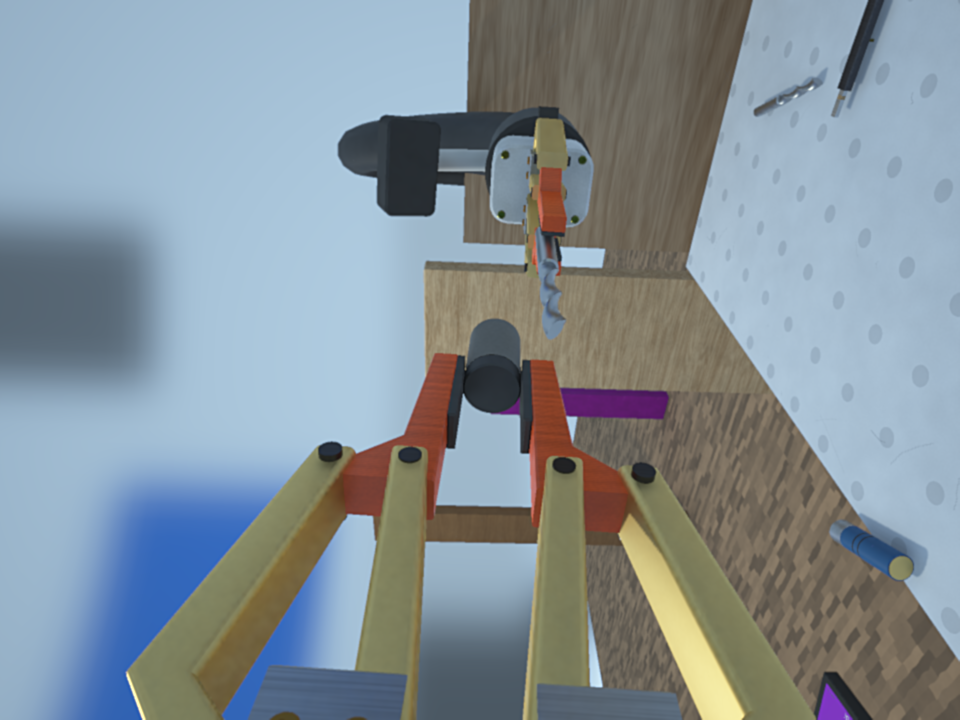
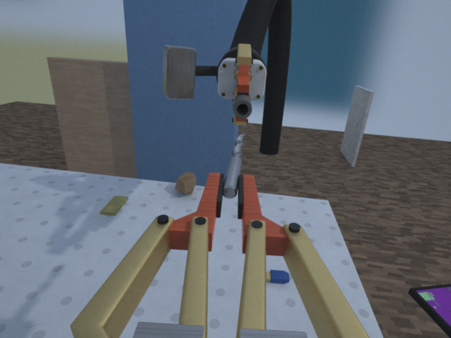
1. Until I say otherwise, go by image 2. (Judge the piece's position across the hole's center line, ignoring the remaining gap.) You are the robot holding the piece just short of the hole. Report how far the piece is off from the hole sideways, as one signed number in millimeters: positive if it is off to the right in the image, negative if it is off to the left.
-1.5 mm
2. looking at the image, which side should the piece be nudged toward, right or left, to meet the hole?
right
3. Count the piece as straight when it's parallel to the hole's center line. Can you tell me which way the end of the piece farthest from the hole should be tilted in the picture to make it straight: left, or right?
Right
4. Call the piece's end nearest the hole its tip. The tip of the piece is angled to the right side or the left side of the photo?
It is angled to the right side.
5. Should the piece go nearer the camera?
Yes
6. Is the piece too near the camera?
No
